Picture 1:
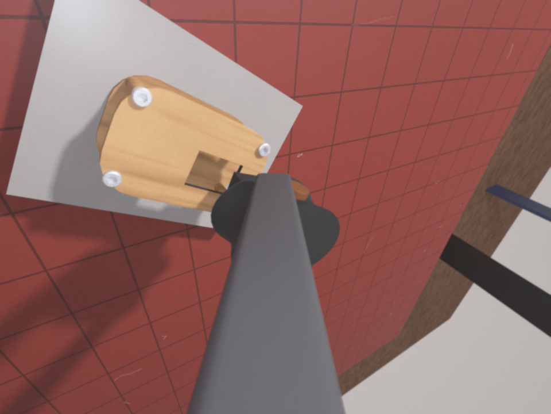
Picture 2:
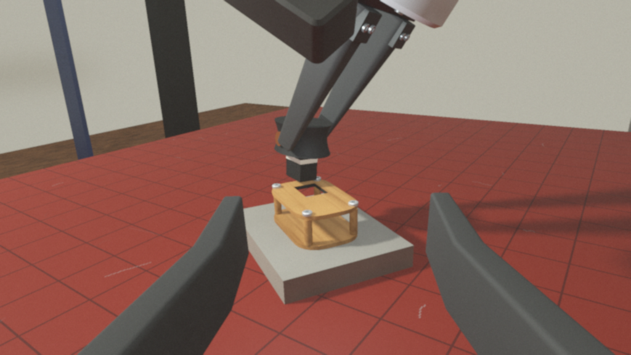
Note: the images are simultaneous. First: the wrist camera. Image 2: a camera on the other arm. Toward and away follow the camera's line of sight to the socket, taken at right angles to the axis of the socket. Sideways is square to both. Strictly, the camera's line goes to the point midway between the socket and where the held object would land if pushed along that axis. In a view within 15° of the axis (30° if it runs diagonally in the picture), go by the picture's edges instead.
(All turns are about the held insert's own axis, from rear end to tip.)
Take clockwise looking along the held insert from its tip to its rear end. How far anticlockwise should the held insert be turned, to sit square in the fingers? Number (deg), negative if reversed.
-26

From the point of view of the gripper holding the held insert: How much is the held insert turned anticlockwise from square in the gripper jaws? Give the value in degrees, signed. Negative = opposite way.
-26
